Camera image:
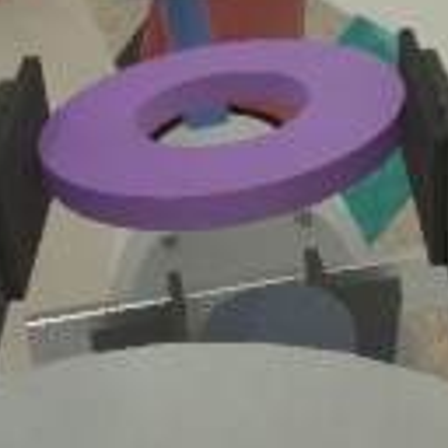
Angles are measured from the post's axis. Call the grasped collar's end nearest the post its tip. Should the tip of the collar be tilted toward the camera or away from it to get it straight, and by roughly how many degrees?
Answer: Away from the camera, 6°

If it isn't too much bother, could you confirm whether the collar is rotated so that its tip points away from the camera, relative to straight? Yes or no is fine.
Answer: No

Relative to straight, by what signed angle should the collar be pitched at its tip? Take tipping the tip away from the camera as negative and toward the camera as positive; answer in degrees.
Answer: -6°

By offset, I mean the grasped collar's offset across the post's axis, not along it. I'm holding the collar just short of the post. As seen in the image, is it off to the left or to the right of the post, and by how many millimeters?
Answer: To the left, 4.2 mm

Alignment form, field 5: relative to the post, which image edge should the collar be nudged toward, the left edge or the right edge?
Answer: Right edge

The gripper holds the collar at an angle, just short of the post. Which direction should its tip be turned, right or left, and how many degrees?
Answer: Left, 2 degrees

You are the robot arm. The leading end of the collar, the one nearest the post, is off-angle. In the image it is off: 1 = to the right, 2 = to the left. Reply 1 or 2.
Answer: 1
